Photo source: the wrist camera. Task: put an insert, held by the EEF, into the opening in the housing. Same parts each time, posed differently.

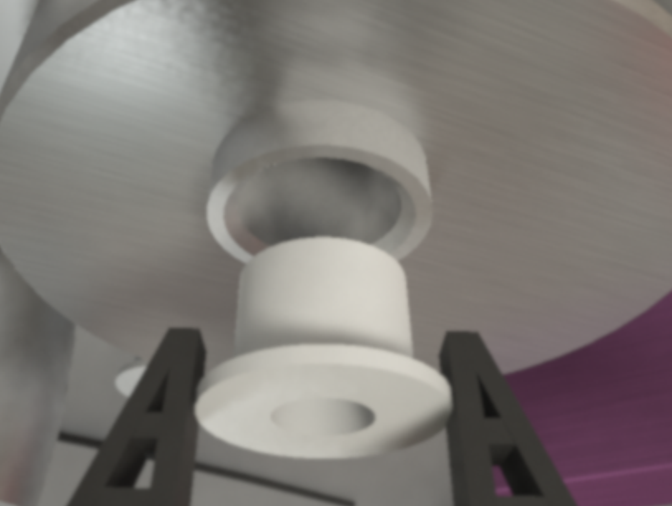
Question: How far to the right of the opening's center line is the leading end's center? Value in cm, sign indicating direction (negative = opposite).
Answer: 0.04
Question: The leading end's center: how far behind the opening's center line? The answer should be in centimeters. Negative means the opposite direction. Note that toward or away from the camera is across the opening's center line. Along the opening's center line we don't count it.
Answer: 0.05
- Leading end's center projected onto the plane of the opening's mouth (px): (321, 223)

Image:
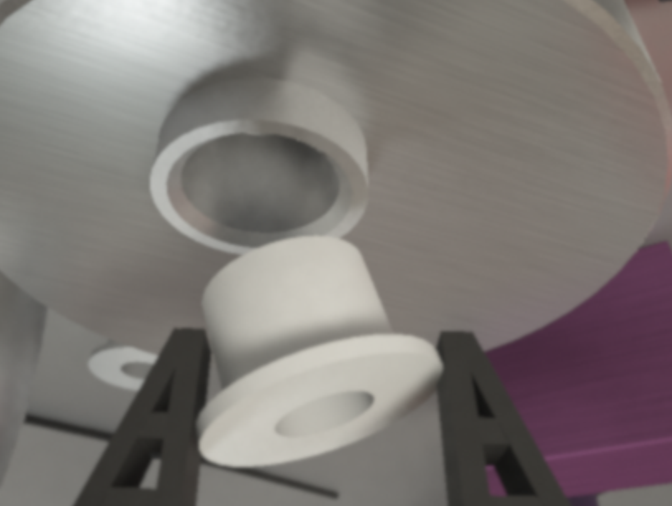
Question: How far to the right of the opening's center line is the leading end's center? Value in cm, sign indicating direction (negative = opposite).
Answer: 0.41
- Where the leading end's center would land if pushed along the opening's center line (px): (288, 197)

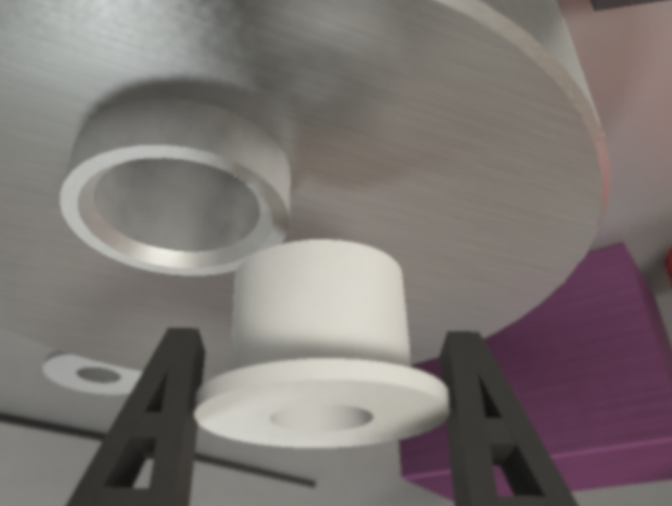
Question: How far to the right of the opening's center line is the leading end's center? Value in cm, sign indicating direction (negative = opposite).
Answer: 1.91
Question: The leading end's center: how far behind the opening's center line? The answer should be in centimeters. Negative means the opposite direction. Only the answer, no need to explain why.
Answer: -0.20
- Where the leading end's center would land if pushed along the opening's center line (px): (317, 220)

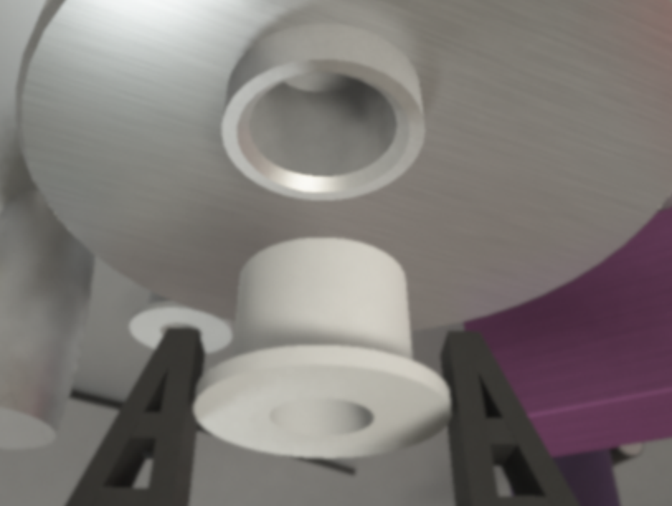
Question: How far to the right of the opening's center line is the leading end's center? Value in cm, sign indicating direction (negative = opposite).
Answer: 0.00
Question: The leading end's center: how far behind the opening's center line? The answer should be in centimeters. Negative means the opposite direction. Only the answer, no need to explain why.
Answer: 0.00
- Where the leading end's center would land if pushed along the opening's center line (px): (322, 138)

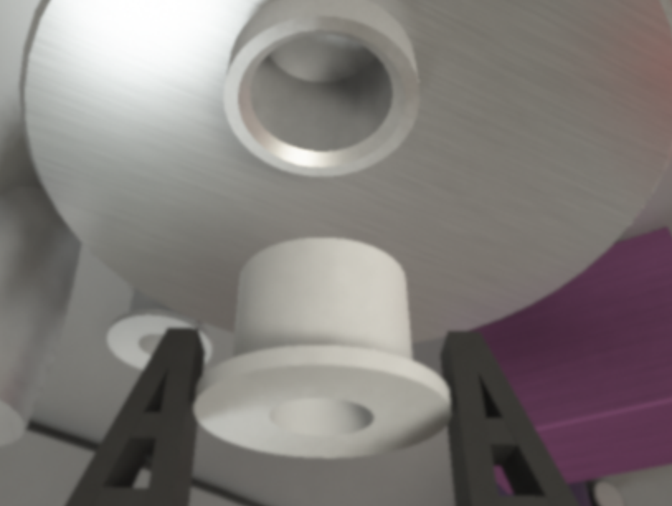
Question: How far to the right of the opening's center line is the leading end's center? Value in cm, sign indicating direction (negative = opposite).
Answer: 0.06
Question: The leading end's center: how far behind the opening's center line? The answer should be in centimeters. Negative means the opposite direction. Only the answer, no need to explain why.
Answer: 0.49
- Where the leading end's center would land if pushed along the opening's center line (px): (324, 129)

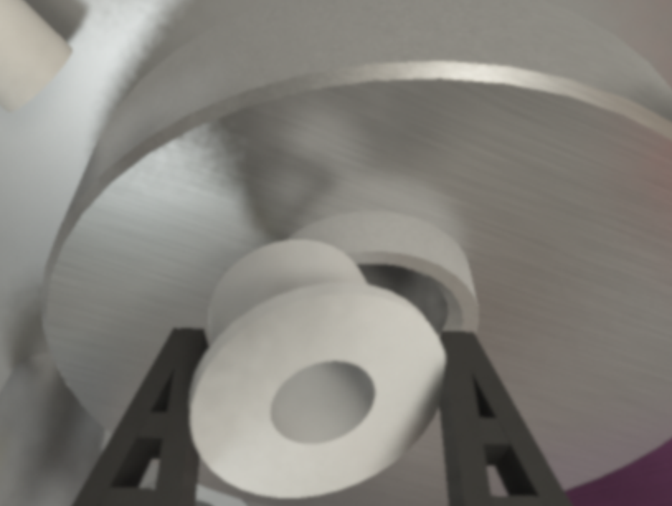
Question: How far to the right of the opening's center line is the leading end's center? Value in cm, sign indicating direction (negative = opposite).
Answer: -1.09
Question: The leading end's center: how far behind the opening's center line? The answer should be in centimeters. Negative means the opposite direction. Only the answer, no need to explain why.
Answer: -0.83
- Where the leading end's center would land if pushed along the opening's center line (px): (290, 287)

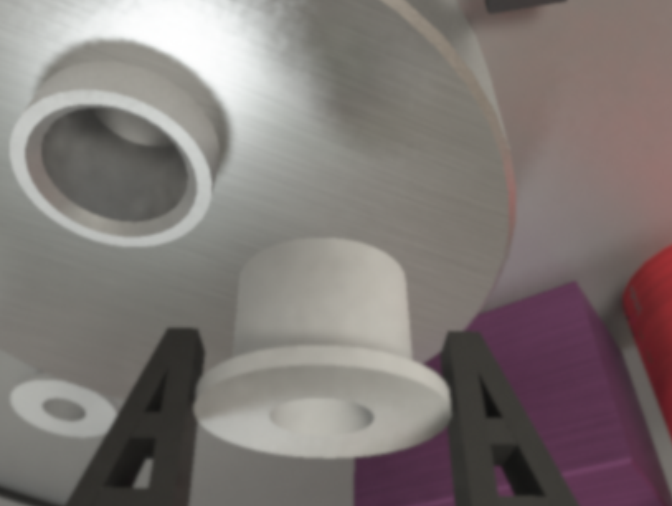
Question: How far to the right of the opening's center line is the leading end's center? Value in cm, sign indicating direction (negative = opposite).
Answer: 3.18
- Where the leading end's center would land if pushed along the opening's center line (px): (327, 187)

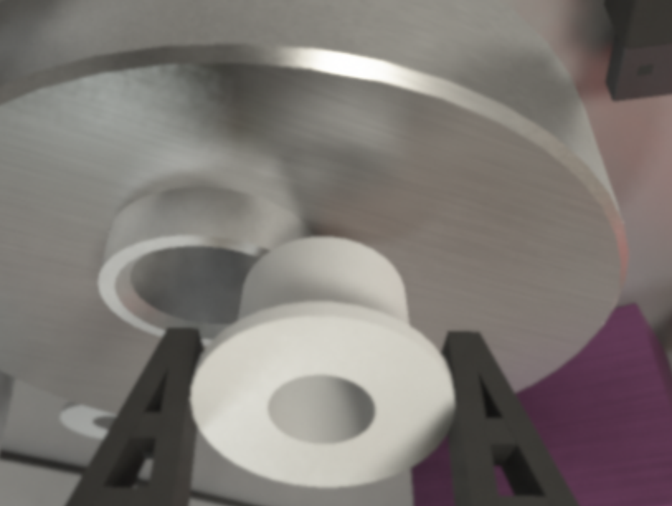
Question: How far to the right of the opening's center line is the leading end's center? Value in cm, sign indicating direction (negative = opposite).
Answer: 1.54
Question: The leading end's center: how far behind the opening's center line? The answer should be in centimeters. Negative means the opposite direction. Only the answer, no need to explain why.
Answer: -0.68
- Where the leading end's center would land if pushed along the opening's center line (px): (323, 279)
